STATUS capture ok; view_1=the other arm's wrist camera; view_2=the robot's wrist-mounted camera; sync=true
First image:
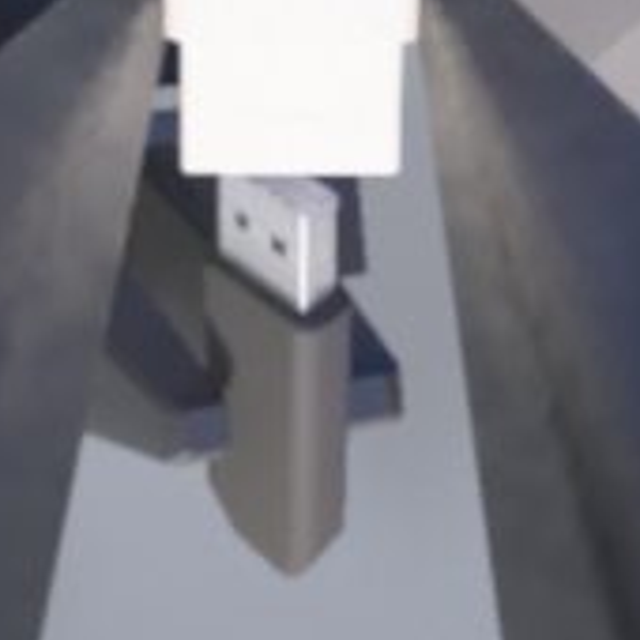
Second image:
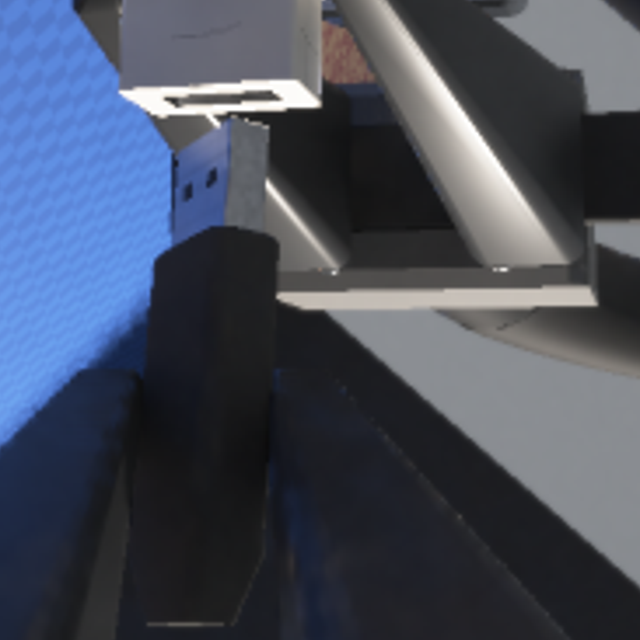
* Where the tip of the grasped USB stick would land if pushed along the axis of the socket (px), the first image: x=277, y=123
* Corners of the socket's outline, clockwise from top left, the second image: x=158, y=96, x=271, y=89, x=284, y=100, x=174, y=107
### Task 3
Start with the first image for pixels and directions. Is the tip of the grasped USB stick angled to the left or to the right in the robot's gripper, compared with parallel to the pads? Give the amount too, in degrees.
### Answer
Left, 3°
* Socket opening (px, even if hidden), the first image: x=291, y=142
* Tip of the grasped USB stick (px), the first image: x=277, y=174
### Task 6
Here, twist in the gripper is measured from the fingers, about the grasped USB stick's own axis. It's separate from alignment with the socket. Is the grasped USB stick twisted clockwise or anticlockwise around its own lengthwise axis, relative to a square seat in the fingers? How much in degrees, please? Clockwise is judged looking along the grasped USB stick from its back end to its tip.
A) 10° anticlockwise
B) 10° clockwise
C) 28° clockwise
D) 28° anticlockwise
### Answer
C
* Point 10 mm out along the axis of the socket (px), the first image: x=291, y=240
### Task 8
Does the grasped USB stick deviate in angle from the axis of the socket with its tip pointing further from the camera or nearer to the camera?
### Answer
Nearer
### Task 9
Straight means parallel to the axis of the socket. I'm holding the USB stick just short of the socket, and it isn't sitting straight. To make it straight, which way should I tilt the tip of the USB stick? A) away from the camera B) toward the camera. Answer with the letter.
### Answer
A
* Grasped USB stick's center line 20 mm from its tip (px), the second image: x=209, y=325
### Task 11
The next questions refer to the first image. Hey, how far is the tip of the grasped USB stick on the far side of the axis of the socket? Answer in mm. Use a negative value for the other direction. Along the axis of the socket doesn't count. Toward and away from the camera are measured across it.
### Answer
+4
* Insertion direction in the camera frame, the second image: [0.01, -0.98, 0.19]
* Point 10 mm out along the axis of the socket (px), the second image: x=220, y=189
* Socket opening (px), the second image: x=221, y=98
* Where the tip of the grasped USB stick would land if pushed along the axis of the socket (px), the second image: x=223, y=89
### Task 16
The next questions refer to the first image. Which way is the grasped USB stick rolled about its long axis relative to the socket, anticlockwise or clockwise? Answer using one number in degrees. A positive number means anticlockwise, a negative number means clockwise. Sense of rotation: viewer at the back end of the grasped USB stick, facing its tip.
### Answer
+44
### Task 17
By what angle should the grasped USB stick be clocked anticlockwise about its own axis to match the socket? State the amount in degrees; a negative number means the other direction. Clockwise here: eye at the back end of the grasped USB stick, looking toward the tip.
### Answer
-44
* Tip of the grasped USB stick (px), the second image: x=222, y=138
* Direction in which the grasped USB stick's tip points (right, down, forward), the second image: [0.06, -0.93, 0.35]
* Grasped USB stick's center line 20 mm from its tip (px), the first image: x=276, y=336
